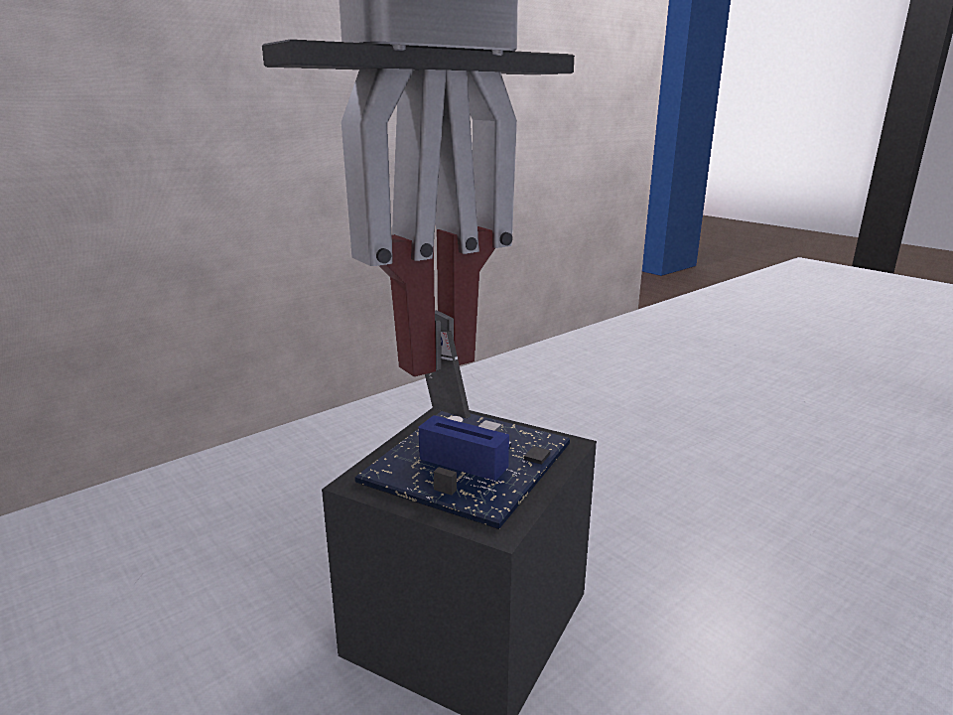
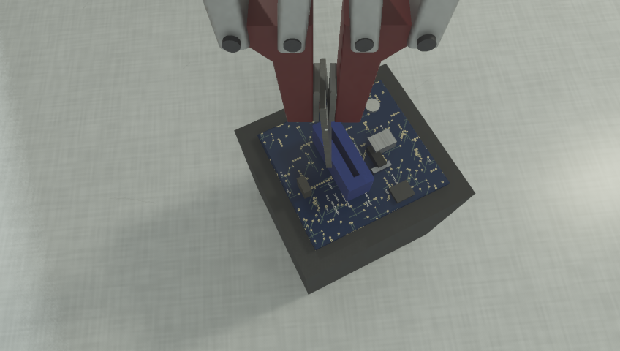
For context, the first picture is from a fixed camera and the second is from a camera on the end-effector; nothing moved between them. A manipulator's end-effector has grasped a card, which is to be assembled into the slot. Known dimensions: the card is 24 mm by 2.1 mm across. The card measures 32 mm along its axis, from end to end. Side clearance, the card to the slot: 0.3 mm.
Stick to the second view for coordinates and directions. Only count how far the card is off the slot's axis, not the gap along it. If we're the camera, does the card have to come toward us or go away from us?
away from us
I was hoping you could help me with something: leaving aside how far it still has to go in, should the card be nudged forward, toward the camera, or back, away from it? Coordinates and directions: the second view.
back
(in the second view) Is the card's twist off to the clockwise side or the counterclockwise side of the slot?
clockwise
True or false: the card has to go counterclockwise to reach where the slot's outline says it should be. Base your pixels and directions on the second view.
True.
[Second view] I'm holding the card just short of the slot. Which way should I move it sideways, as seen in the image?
Right.
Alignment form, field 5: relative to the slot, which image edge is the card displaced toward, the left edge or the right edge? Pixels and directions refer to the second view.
Left edge
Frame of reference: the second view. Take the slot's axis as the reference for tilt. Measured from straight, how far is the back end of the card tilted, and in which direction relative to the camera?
12°, away from the camera
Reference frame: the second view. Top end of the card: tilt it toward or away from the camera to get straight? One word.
toward
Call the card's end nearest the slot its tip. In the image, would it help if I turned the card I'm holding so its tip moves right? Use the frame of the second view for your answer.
No
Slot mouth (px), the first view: (463, 430)
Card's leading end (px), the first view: (450, 412)
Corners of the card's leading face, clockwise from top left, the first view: (432, 408), (437, 406), (470, 417), (465, 419)
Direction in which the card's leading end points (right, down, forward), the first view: [0.20, 0.95, 0.24]
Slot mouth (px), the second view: (342, 151)
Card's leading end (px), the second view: (328, 143)
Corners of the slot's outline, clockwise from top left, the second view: (326, 129), (331, 127), (359, 174), (353, 177)
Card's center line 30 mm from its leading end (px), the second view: (322, 86)
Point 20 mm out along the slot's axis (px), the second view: (346, 129)
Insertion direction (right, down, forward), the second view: [0.03, 0.35, 0.94]
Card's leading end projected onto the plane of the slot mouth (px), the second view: (328, 153)
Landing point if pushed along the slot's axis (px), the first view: (451, 436)
